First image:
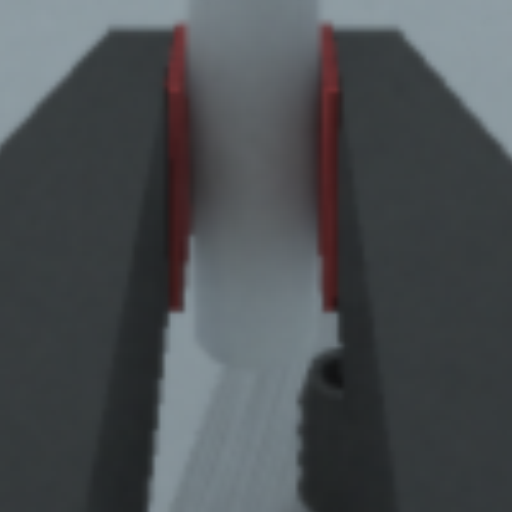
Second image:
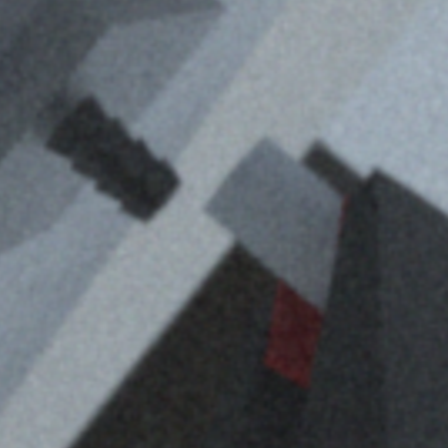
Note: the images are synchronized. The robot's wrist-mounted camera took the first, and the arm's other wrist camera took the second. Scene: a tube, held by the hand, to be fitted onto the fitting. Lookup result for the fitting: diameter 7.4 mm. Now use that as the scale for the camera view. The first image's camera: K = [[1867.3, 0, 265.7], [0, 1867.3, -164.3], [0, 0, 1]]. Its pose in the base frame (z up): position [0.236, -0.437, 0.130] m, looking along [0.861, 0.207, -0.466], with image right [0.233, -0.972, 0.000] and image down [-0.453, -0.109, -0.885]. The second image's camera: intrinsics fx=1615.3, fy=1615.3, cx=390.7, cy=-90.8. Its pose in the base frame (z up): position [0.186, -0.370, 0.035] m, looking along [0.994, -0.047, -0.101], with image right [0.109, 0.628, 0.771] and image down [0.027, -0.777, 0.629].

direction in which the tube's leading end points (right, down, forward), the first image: [0.00, 0.88, 0.47]
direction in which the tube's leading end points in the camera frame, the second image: [-0.77, -0.63, 0.10]
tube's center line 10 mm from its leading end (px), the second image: (309, 236)
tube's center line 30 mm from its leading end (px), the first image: (253, 23)
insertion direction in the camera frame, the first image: [0.00, 0.88, 0.47]
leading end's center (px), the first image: (254, 329)

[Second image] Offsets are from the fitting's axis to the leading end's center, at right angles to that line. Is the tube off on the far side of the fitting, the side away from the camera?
No
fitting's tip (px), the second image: (164, 203)
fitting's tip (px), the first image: (342, 372)
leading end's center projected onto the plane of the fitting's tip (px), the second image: (207, 149)
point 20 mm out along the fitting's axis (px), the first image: (347, 178)
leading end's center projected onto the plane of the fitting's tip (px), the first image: (254, 363)
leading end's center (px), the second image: (234, 172)
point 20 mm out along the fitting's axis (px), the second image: (313, 330)
